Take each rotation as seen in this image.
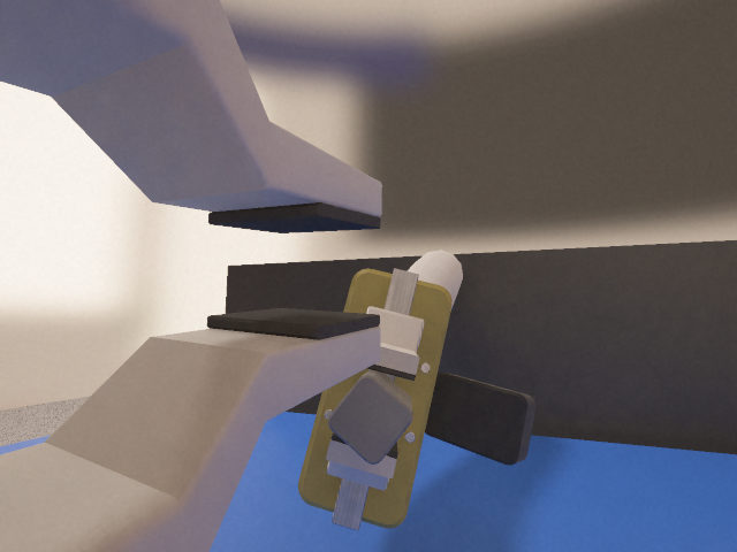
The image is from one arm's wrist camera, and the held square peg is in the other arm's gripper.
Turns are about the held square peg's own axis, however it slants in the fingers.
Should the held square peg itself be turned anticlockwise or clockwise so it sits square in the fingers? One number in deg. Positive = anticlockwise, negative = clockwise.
+25

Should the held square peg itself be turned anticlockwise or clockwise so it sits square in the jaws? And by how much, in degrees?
25 degrees anticlockwise
